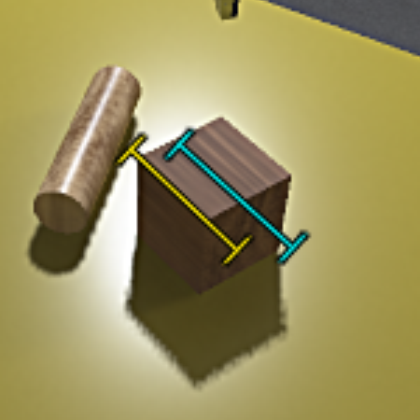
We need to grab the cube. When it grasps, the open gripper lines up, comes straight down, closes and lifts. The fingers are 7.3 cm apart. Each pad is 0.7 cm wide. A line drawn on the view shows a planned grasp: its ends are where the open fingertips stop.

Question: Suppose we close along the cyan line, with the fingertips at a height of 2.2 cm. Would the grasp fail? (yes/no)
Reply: no
